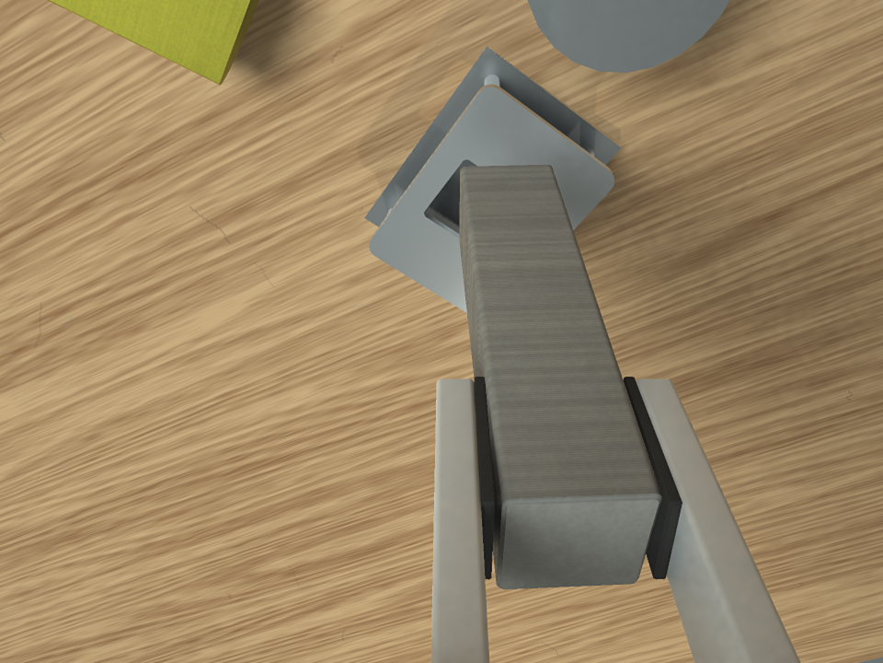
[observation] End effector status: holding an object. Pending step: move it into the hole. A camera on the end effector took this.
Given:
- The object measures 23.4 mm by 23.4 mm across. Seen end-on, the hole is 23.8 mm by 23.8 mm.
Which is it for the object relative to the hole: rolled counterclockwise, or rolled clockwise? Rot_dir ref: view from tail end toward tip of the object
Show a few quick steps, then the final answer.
Across its tip, its midline runs from (461, 206) to (546, 204)
Matched to the hole, that would run from (470, 184) to (536, 225)
So it's rolled about 35° counterclockwise
Answer: Counterclockwise
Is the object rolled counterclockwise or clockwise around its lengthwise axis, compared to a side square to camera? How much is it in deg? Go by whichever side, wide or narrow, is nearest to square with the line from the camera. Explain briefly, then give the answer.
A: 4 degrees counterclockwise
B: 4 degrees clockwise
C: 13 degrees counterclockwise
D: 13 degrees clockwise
Across its tip, its midline runs from (461, 206) to (546, 204)
Square to the camera, that would run from (462, 214) to (545, 195)
So it's rolled about 13° clockwise
Answer: D
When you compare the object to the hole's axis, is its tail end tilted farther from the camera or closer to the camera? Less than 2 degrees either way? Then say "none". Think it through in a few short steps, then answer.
Tip at (504, 205)
50 mm back along its center line: (529, 327)
If it were straight, that would be at (506, 312)
The difference has a component of 15.1 px farther from the camera
At about 3.97 px/mm, that's 15.1 / 3.97 = 3.8 mm
Its tail end leans asin(3.8 / 50) = 4° that way, so its tip points closer to the camera
Answer: Farther
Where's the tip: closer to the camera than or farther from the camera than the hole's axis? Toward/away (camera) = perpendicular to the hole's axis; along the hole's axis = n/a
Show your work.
Tip at (504, 205), hole at (474, 207)
Gap along the axis ≈ 36.7 mm
Pushed straight in, it lands at (503, 151)
Its miss has a component of 56.5 px closer to the camera
Scale that way ≈ 3.01 px/mm
Offset = 56.5 / 3.01 = 18.8 mm
Answer: Closer
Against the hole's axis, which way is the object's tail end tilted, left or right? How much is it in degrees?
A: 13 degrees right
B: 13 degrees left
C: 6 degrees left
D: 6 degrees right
D
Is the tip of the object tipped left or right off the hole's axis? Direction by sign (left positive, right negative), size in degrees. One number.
+6
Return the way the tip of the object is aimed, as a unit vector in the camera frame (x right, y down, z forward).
[-0.05, -0.63, 0.77]
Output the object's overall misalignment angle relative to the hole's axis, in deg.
7
